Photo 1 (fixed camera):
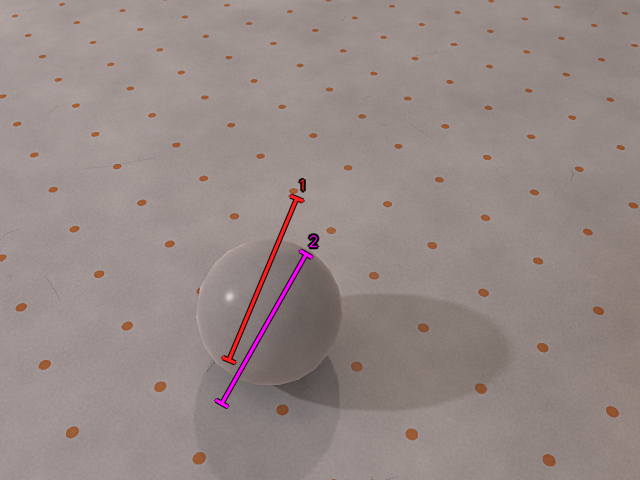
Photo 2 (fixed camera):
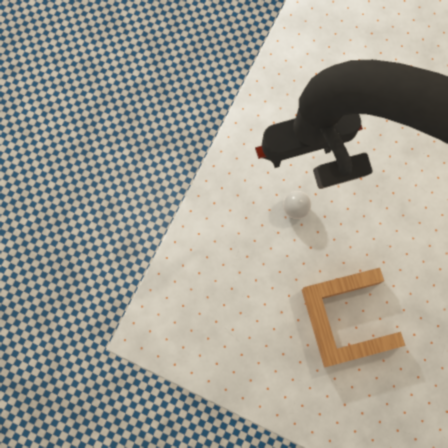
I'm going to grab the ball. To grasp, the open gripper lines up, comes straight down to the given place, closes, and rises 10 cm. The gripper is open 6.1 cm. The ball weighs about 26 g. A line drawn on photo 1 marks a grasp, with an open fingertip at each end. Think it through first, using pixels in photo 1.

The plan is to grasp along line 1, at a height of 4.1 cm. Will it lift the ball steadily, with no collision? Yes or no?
Open fingertips: (228, 360) and (296, 198)
Way in: clear.
The fingers overlap it by 0.2 cm from their tips.
They meet a corner or a slope.
That's too steep for friction to hold.
Answer: No
